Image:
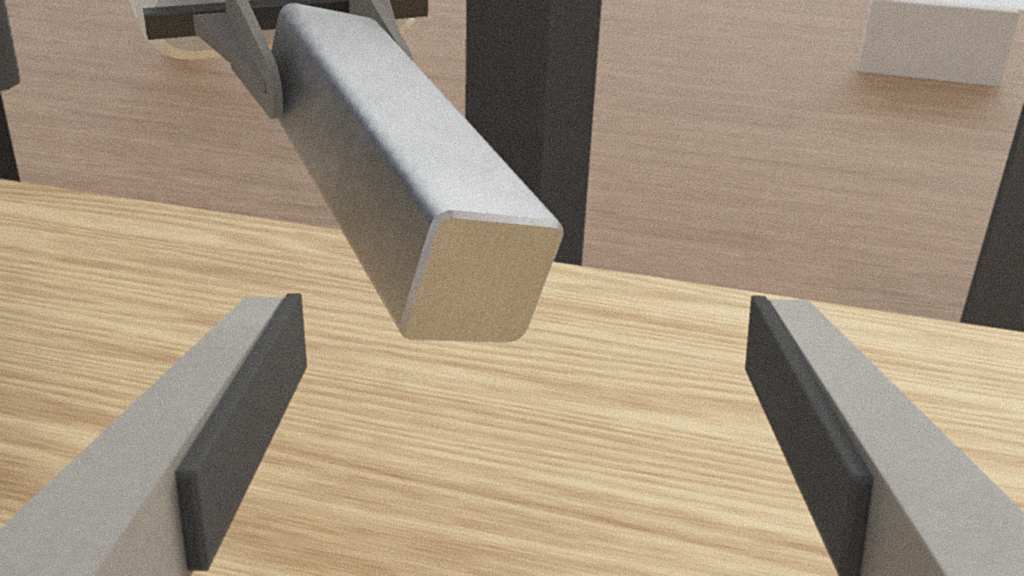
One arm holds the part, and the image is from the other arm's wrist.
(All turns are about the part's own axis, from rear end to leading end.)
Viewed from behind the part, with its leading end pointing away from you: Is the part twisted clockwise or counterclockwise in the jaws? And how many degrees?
Counterclockwise, 15°
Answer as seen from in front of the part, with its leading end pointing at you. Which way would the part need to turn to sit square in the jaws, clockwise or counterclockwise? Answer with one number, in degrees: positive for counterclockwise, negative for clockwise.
15
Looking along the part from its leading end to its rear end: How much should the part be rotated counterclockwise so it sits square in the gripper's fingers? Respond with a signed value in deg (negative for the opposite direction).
15
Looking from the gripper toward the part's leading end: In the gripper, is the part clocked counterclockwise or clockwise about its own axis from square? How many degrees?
Counterclockwise, 15°
